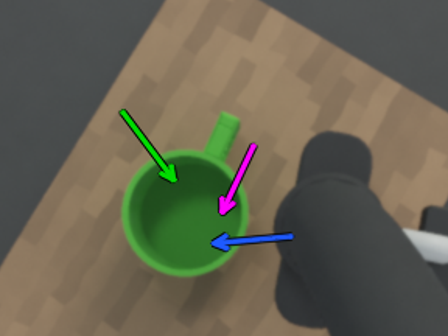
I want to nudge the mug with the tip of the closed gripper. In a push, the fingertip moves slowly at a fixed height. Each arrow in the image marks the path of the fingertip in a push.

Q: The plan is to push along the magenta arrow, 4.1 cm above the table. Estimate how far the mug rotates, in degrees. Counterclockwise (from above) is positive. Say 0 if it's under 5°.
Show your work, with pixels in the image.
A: The push goes from (253, 145) to (222, 212).
In the image, it goes mostly down.
The center of mass is at (193, 205).
The push's line passes right of the center of mass.
Pushing down, right of the center of mass, turns it clockwise.
Answer: -23
